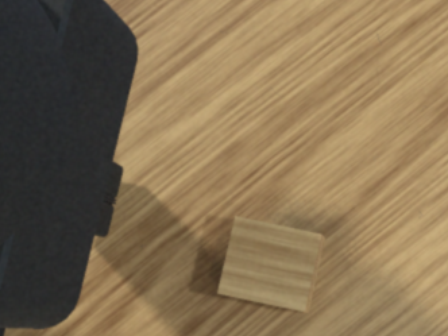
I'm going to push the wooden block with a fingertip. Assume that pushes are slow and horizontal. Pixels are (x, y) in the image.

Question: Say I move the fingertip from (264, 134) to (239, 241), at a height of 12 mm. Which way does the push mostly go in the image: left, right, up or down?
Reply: down

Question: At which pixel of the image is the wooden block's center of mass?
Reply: (272, 265)

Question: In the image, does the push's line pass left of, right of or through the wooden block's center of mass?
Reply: Left of it

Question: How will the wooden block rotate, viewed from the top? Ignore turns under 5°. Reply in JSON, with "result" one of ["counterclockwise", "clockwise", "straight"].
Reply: {"result": "counterclockwise"}
